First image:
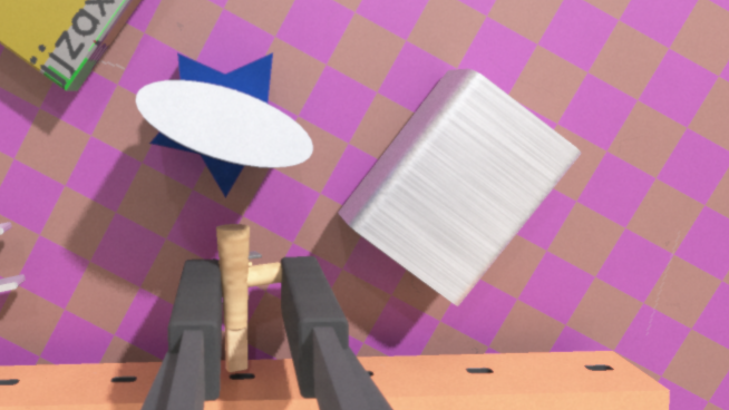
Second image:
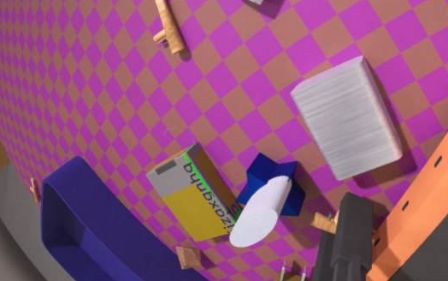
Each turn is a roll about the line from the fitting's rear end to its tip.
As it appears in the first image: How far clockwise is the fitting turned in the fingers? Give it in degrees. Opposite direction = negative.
-21
